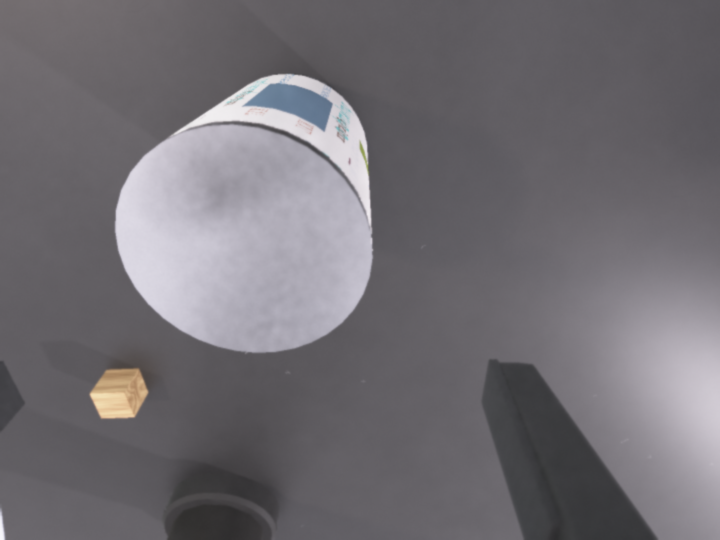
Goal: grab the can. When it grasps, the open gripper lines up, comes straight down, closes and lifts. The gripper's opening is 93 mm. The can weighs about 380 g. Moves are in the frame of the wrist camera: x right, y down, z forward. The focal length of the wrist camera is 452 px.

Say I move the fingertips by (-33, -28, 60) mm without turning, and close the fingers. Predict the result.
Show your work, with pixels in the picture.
Open fingertips: (55, 253) and (335, 252)
Their height above the table: 94 mm
Way in: a finger hits the can at (334, 259).
Answer: A finger hits the can on the way in.

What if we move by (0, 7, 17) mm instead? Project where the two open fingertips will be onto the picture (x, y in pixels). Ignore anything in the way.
(68, 392) and (463, 390)

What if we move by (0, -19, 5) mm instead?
(34, 287) and (477, 285)

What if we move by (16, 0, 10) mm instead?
(120, 372) and (542, 371)

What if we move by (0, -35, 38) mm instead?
(118, 226) and (447, 225)
